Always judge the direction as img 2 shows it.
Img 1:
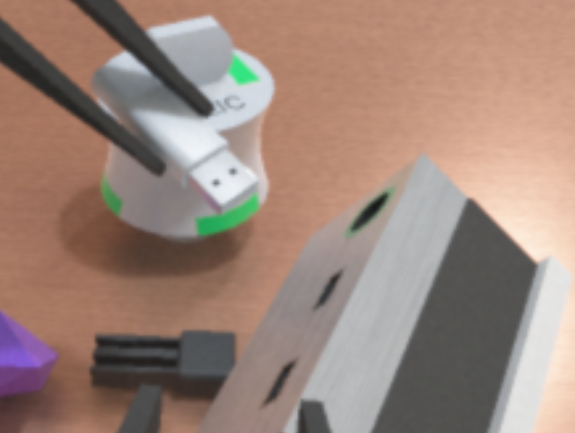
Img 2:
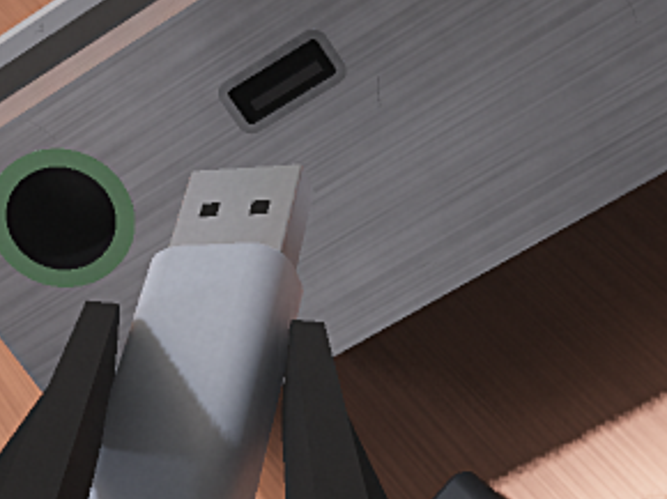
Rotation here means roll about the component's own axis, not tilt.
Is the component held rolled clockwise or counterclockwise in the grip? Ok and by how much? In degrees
22° counterclockwise
